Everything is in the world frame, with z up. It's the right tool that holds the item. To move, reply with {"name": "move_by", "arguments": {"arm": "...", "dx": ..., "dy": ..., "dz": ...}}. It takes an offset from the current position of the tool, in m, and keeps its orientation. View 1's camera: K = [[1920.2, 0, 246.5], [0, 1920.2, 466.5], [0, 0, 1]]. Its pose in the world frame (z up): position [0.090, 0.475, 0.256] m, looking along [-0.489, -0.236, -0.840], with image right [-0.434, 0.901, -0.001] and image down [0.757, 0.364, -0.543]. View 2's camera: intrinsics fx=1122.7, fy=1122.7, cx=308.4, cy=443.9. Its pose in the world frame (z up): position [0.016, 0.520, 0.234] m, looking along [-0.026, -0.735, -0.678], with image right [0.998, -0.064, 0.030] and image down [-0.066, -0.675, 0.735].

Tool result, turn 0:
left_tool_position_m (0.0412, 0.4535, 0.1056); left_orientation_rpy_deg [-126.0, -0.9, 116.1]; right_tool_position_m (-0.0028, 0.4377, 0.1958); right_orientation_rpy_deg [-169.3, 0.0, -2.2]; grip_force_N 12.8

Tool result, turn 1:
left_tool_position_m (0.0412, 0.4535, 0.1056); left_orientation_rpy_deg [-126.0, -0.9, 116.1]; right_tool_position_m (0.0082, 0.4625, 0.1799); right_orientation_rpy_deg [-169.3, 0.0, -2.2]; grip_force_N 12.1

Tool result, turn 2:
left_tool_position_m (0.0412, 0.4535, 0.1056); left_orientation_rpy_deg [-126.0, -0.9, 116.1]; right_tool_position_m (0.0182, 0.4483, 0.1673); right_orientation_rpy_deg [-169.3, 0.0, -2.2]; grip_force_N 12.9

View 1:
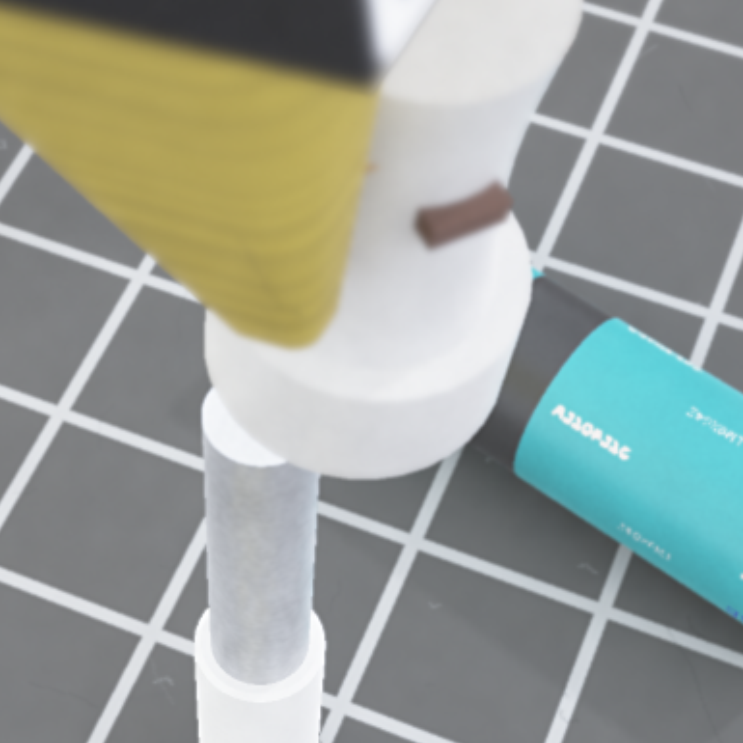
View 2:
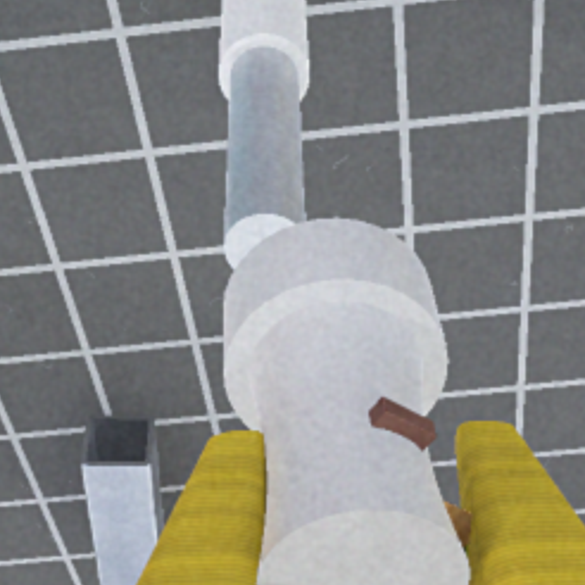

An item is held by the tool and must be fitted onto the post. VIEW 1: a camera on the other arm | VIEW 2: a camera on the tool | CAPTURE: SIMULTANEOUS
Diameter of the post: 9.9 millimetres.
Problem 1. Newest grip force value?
12.9 N

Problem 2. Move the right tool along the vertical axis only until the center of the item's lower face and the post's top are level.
{"name": "move_by", "arguments": {"arm": "right", "dx": 0.0000, "dy": 0.0000, "dz": -0.0238}}
